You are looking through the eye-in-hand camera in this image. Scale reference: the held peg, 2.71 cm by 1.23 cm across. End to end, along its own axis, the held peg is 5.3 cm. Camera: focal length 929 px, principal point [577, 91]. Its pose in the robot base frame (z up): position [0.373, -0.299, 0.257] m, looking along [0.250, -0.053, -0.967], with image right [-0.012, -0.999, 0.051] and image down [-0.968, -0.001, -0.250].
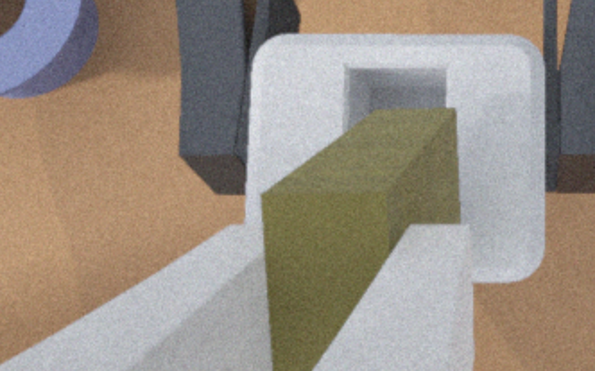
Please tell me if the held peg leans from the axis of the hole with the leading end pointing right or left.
right
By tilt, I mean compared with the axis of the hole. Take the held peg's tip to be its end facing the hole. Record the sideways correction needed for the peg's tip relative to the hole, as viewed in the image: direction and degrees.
Left, 2.6°
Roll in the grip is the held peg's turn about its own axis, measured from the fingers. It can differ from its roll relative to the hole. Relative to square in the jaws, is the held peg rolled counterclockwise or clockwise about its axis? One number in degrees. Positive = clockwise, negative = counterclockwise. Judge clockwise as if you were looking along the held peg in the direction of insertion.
-1.2
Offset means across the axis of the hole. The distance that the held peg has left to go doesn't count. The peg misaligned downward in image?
Yes
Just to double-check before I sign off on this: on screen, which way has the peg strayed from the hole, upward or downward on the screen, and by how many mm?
Downward, 6 mm
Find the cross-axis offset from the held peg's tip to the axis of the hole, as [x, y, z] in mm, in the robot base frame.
[5.7, 4.8, 0.5]
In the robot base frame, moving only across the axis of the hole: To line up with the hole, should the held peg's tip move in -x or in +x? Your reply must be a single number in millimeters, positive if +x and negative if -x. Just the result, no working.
6
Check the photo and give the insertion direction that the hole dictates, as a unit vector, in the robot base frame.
[0.10, 0.00, -1.00]
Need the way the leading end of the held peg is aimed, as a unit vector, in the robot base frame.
[0.38, -0.05, -0.92]
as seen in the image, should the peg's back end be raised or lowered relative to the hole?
it should be raised.
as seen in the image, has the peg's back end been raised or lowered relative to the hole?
it's been lowered.
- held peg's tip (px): [420, 193]
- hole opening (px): [395, 160]
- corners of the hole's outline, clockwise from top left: [348, 67], [446, 67], [443, 256], [342, 256]
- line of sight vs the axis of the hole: 9.6°
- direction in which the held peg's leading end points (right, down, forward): [0.00, -0.14, 0.99]
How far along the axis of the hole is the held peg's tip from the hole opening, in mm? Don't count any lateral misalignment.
Hard to tell from nearly end-on: roughly 0 to 10 mm. A side view would help.
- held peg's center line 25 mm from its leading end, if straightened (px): [397, 184]
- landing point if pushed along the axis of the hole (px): [424, 195]
